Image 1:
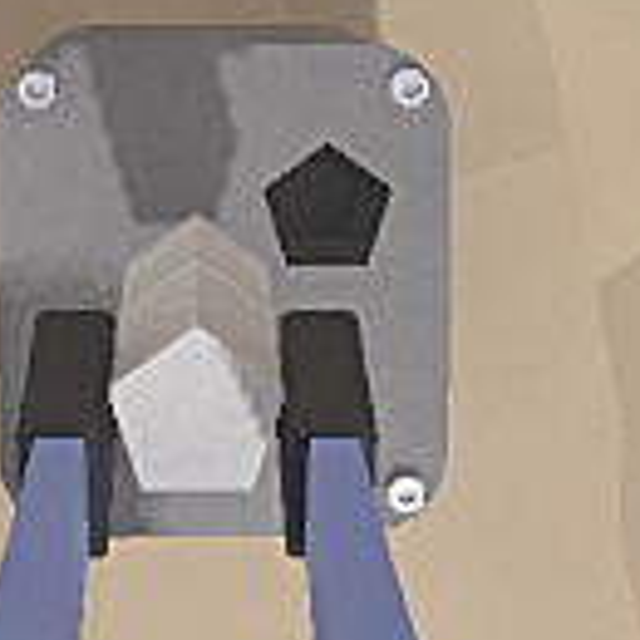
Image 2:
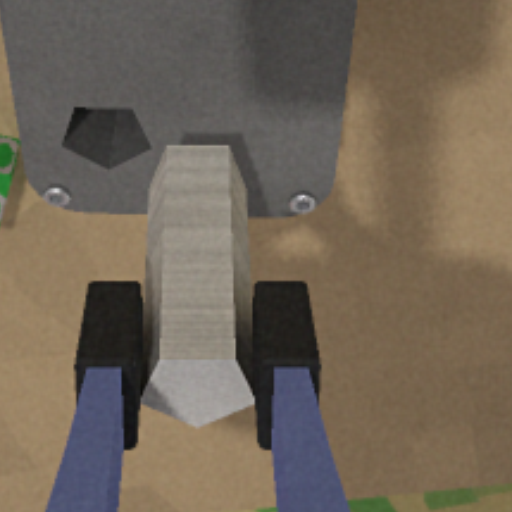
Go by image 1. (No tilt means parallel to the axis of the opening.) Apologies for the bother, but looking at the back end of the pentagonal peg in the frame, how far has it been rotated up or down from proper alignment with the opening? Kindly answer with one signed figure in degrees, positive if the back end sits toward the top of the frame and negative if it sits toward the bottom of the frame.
-4°

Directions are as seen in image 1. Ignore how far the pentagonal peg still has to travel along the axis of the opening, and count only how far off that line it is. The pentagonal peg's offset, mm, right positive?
-17 mm

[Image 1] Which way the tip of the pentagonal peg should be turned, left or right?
It should be turned to the left.

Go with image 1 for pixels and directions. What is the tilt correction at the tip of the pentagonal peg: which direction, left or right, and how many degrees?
Left, 2°

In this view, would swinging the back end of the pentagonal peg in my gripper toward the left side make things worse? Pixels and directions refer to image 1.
Yes

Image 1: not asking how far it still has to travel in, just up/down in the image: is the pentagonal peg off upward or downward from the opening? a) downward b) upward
a
